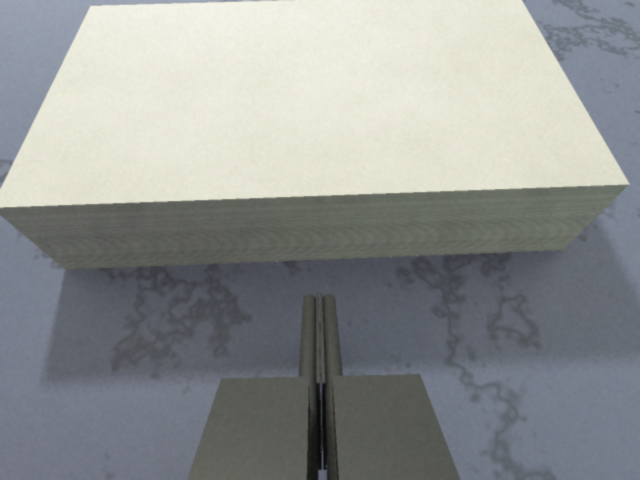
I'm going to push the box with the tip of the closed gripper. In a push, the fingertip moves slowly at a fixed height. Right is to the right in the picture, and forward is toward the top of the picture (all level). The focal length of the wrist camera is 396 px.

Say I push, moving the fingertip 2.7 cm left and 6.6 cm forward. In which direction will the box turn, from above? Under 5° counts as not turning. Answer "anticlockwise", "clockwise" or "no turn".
clockwise

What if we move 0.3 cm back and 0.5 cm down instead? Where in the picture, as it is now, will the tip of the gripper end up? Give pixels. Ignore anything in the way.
(319, 343)
